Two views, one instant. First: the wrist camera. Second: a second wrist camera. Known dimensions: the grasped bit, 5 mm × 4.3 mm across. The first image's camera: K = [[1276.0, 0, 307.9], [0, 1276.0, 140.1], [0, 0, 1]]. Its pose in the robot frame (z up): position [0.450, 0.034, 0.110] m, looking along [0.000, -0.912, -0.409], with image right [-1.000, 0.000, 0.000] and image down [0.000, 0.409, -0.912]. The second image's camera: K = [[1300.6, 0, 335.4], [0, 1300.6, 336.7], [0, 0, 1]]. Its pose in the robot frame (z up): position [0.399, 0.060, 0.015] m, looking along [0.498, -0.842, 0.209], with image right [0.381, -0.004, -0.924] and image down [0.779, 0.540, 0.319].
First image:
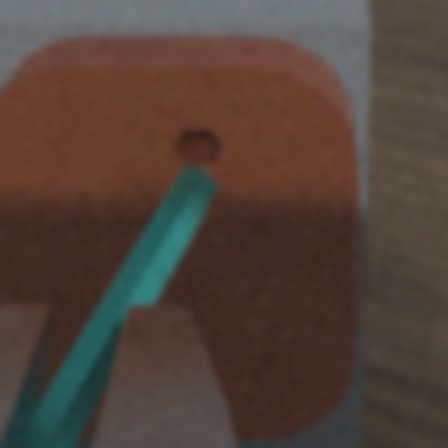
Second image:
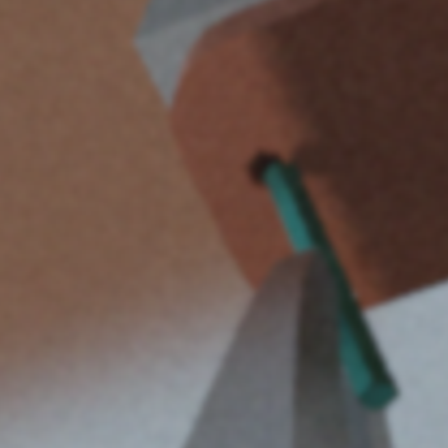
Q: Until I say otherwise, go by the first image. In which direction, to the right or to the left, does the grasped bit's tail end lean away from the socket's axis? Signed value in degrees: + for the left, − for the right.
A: 13
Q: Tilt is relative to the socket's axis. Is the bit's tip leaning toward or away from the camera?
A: It's leaning toward the camera.
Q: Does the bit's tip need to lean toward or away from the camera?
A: It needs to lean away from the camera.
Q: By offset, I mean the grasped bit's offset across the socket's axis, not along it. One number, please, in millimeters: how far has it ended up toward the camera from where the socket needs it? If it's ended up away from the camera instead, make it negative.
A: -2.1 mm
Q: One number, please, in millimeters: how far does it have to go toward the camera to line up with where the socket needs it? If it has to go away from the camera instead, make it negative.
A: +2.1 mm
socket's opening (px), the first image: (197, 150)
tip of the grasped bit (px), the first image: (198, 182)
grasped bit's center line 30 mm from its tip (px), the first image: (83, 377)
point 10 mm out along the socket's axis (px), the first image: (190, 191)
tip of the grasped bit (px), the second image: (282, 174)
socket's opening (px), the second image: (268, 170)
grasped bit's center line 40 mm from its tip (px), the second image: (378, 392)
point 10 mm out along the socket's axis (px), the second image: (264, 205)
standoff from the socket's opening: 3.5 mm
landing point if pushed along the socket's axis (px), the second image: (283, 162)
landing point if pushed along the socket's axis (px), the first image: (200, 168)
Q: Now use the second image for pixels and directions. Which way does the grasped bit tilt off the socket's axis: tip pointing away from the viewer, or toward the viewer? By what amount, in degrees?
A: toward, 9°
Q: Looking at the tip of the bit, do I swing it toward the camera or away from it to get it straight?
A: Away
